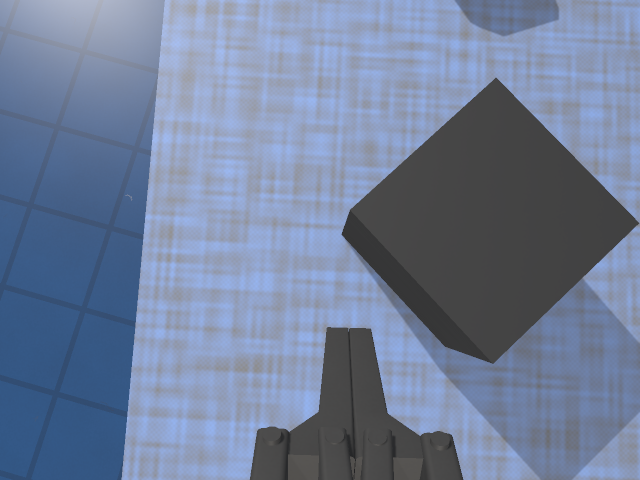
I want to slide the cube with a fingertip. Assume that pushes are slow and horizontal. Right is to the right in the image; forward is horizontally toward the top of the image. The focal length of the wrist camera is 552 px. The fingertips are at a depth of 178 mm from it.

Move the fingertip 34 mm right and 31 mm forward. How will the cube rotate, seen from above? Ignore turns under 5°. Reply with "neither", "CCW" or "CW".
neither

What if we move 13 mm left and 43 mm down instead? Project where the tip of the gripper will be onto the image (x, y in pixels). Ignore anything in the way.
(310, 340)
